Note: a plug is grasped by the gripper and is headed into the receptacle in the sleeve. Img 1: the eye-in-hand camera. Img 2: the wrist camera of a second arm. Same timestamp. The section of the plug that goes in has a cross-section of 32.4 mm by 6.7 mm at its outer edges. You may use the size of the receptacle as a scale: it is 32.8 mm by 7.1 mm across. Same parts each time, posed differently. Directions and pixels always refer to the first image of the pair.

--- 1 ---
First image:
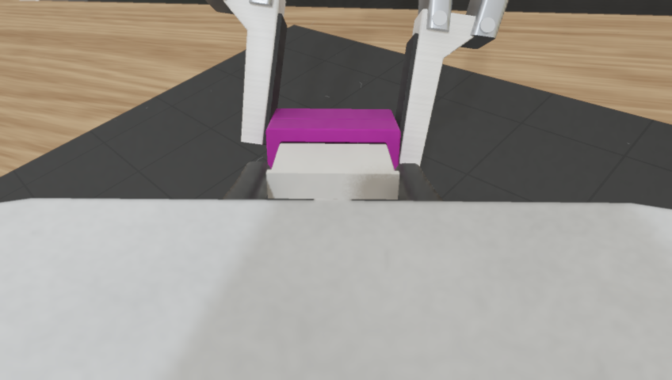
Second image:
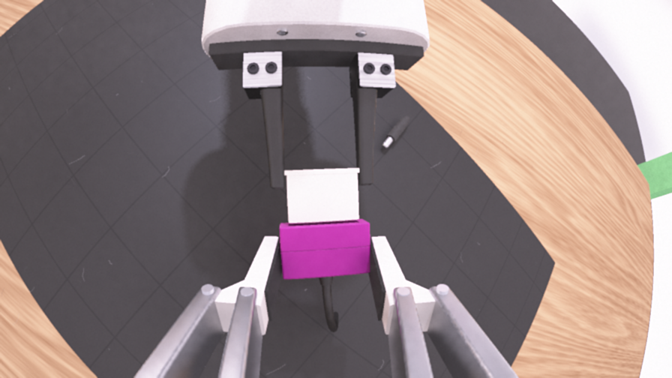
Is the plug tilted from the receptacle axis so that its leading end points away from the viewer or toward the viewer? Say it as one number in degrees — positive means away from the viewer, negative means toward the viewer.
0
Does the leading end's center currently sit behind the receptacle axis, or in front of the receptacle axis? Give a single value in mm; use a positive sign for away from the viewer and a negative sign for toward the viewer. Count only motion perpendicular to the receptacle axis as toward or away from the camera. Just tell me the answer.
0
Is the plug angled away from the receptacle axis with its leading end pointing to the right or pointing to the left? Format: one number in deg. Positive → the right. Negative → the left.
0
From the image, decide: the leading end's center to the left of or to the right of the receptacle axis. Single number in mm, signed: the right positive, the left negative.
0
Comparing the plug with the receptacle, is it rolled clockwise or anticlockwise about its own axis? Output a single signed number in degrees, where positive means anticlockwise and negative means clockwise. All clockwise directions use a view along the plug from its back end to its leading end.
0
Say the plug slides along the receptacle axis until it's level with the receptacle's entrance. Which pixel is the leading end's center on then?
[333, 152]

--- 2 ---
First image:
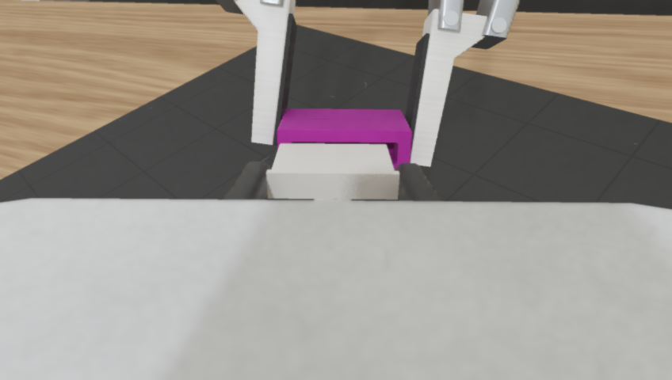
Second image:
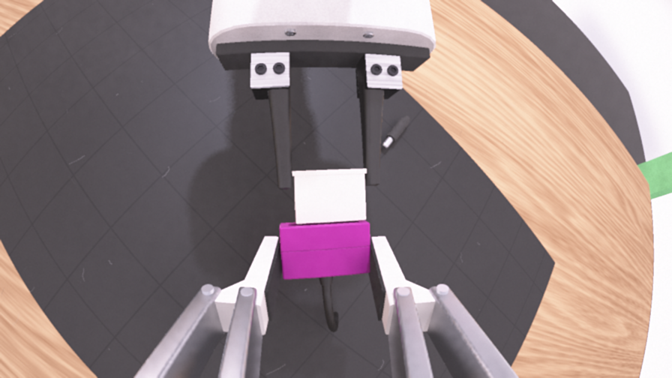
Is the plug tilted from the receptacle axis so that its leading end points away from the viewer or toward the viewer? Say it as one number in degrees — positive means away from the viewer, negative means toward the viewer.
0
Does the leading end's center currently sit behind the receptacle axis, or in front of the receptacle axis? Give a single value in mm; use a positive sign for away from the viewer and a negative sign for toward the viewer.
0
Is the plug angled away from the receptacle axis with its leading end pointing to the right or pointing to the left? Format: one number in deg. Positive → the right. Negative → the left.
0
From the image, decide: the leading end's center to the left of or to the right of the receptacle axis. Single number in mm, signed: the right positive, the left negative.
-3
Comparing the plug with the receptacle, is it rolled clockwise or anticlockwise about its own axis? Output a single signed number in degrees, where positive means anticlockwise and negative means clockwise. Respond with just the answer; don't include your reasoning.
0
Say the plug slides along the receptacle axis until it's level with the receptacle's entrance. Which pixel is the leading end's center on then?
[333, 153]

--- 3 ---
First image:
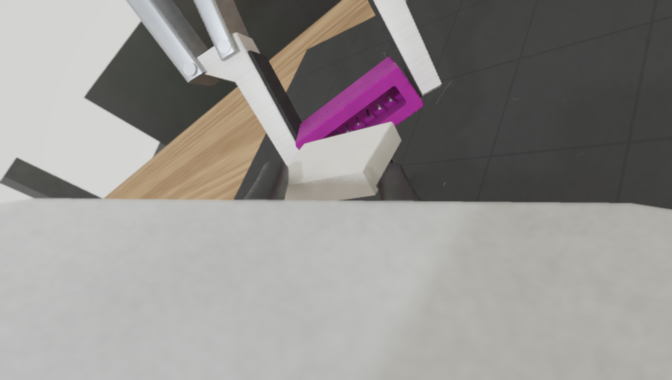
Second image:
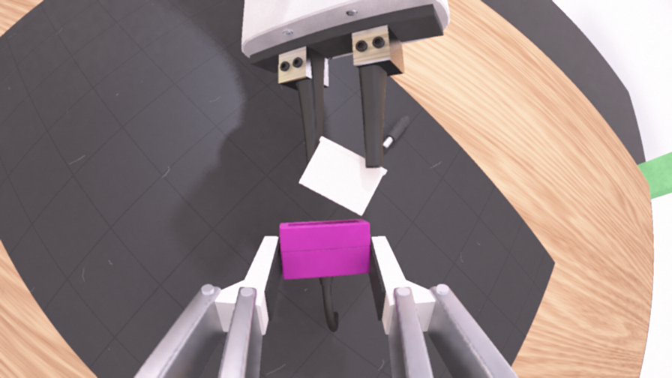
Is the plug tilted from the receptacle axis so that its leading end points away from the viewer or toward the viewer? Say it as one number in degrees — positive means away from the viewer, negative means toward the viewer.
-15
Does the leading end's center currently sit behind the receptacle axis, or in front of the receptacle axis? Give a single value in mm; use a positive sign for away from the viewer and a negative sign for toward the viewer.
2
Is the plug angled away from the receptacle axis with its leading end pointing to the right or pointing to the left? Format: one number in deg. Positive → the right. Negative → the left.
26
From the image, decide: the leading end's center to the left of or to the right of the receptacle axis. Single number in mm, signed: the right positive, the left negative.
-3
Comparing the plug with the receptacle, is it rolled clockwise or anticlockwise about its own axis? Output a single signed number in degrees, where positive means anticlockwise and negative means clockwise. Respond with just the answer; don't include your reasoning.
-11
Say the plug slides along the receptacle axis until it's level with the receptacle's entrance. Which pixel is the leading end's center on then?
[349, 131]

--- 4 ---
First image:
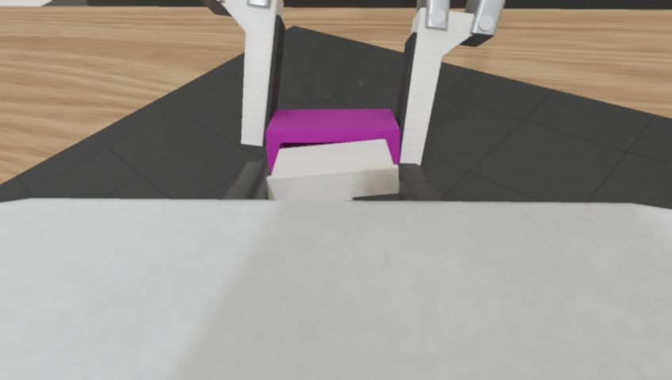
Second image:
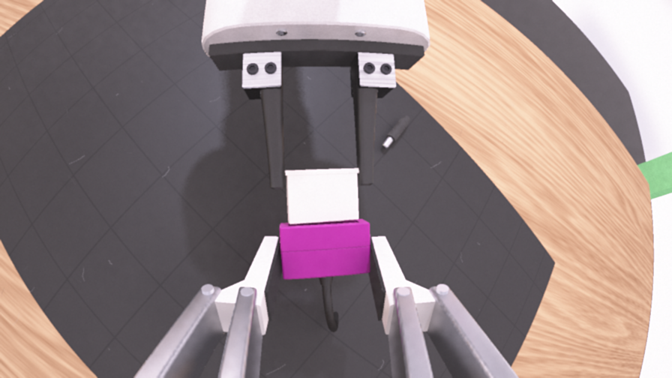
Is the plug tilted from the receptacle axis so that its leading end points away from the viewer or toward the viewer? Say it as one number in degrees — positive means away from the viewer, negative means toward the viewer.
0
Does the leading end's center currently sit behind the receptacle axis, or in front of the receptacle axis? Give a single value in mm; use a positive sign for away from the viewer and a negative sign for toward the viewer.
0
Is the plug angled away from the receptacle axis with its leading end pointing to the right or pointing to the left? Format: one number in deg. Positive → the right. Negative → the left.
0
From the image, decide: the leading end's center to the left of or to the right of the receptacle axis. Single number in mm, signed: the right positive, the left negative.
0
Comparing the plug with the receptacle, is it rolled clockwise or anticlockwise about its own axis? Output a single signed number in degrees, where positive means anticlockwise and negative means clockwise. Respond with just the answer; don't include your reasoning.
5
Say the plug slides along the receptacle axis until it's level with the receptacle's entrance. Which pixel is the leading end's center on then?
[333, 152]

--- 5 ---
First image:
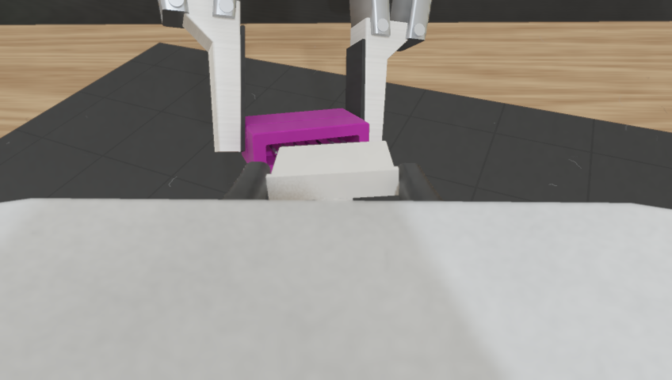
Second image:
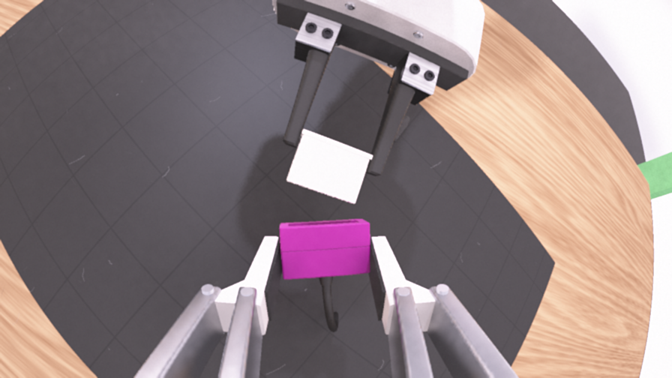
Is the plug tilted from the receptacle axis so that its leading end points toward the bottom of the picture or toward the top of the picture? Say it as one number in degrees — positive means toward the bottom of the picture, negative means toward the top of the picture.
-2
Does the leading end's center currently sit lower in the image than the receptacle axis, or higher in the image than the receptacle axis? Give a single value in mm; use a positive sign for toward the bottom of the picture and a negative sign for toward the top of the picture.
-3
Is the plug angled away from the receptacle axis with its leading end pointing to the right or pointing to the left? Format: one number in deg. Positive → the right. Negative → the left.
21
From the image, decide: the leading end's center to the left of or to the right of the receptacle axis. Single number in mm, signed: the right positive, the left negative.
1
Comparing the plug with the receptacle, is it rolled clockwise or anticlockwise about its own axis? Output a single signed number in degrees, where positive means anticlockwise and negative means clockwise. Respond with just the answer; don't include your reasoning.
4
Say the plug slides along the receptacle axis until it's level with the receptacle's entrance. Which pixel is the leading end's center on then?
[317, 141]

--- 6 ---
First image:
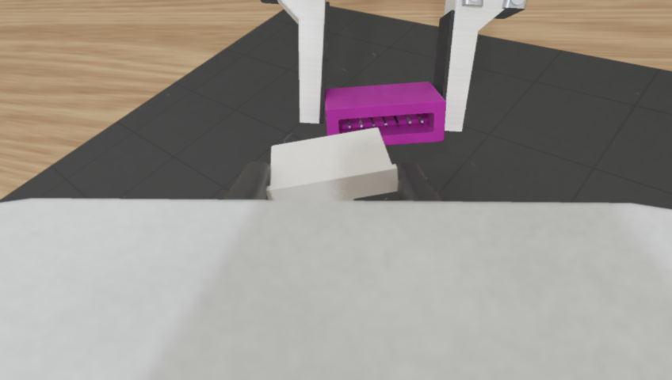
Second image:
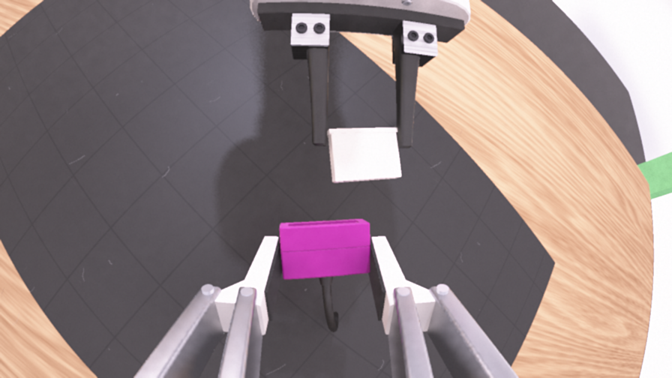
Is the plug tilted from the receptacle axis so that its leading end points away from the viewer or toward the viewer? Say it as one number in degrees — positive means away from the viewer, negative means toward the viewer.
-7
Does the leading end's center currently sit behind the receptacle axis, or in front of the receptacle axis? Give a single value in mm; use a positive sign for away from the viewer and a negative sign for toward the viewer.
-6
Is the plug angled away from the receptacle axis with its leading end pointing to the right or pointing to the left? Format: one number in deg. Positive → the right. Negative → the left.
-1
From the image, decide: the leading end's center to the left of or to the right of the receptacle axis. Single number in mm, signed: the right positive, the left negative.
-20
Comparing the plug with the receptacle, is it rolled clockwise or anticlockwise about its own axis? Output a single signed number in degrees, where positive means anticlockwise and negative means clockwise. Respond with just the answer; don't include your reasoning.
5
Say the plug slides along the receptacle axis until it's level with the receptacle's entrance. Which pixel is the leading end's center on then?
[324, 123]
